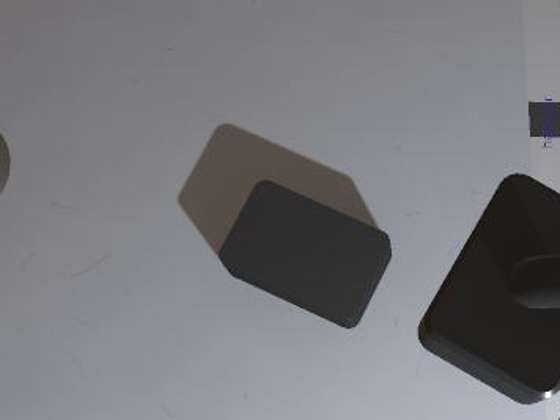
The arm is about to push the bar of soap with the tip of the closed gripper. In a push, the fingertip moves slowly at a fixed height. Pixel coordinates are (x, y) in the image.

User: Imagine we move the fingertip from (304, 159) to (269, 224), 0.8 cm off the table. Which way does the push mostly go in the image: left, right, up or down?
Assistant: down

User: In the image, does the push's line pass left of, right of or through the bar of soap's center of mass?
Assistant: Left of it

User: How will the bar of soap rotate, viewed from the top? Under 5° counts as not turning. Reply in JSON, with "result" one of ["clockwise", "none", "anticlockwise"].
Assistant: {"result": "anticlockwise"}
